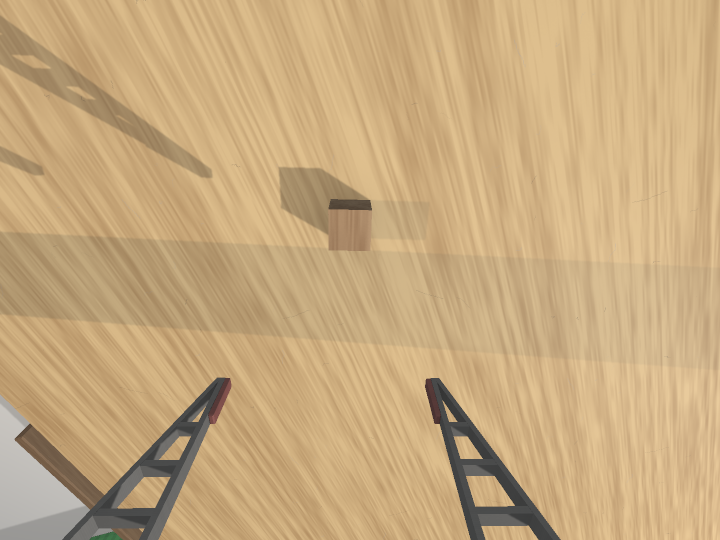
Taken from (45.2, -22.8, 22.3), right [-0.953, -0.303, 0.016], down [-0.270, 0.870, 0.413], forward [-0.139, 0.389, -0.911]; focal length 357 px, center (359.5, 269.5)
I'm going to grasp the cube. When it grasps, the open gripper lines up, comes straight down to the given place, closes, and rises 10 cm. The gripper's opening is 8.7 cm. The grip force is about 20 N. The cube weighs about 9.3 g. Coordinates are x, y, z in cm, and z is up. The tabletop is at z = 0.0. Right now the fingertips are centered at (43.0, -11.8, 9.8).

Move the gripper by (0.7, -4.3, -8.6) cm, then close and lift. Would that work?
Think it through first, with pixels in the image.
Open fingertips: (274, 229) and (414, 230)
Their height above the table: 1.1 cm
Way in: clear.
The fingers overlap it by 1.4 cm from their tips.
Width at the pads: 2.4 cm
Once gripped, the pads press on it head-on.
Weight: about 9.3 g
Center of mass: (350, 224), 0.4 cm horizontally from the middle of where it's gripped
The pads can hold that.
Answer: Yes.

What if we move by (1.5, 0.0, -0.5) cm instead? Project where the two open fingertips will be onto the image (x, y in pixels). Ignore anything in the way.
(201, 365) and (392, 366)

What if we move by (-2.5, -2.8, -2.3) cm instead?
(306, 317) and (484, 318)

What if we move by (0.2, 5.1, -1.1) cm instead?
(218, 438) and (382, 438)

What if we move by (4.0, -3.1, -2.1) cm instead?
(168, 278) and (361, 280)
